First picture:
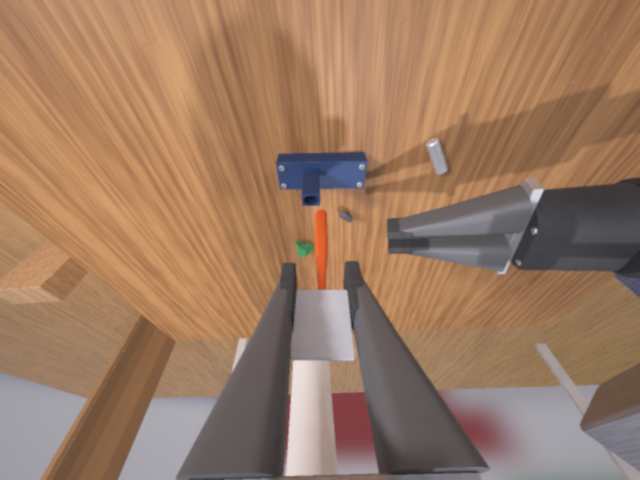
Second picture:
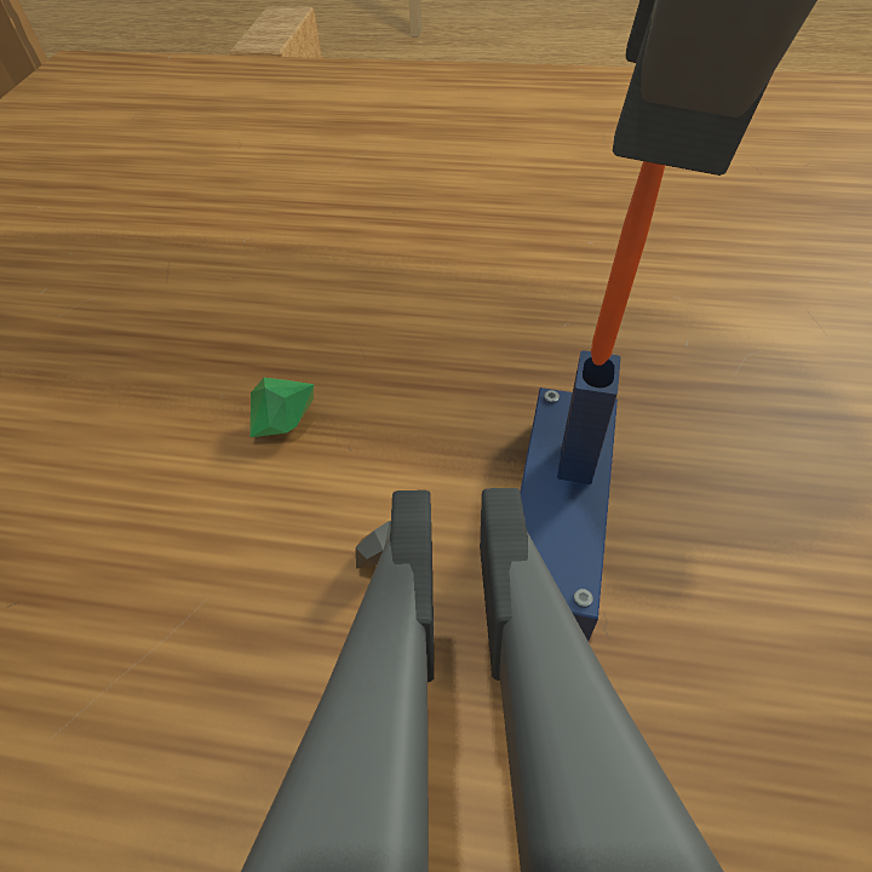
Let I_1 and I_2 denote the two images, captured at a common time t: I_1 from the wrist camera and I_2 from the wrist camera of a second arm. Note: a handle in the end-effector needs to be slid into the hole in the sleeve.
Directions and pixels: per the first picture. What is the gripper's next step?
Swing the handle's tail end 2.1 degrees farther from the camera, pivoting on its leading end. Shift the handle 9 mm left and 2 mm closer to the camera. Then slide it straight in.
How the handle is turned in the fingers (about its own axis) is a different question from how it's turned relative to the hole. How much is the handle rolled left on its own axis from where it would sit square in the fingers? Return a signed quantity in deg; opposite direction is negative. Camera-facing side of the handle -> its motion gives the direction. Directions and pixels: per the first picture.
-0.1
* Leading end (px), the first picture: [321, 211]
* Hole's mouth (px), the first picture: [311, 200]
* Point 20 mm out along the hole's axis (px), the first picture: [311, 213]
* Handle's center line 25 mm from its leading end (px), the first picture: [321, 228]
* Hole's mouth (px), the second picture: [598, 371]
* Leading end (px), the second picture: [598, 358]
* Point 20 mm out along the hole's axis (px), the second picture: [610, 323]
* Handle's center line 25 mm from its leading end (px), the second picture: [618, 288]
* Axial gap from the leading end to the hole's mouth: 14 mm
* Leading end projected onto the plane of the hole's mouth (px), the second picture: [591, 391]
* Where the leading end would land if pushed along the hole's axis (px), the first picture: [320, 201]
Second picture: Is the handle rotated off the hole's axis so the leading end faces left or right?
Left
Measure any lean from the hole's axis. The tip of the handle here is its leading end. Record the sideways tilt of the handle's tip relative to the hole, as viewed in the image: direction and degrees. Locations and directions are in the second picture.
Left, 2.0°
